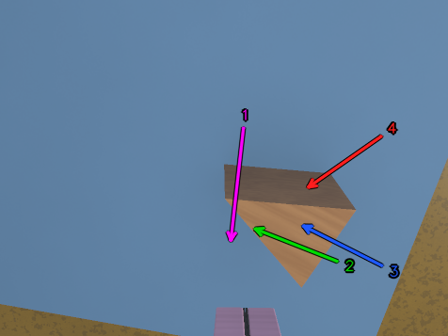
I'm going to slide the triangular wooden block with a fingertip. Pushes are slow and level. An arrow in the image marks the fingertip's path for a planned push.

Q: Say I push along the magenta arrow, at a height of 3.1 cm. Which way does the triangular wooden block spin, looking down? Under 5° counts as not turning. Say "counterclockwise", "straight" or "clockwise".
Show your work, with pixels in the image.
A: The push goes from (243, 127) to (230, 240).
In the image, it goes mostly down.
The center of mass is at (286, 211). Projected to the push's height, it's at (291, 223).
The push's line passes left of the center of mass.
Pushing down, left of the center of mass, turns it counterclockwise.
Answer: counterclockwise
